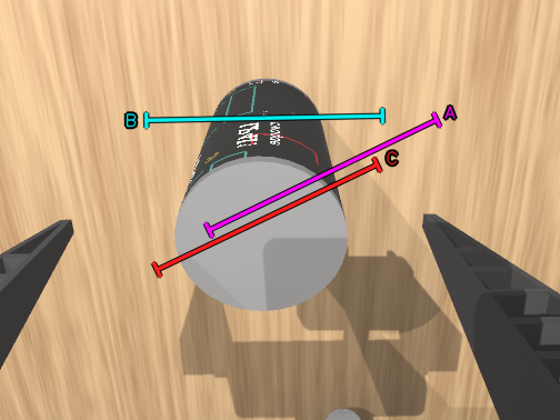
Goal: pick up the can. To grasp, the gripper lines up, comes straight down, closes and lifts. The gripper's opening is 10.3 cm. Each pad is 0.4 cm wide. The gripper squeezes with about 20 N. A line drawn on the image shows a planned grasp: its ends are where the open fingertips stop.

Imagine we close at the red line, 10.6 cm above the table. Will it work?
Yes.
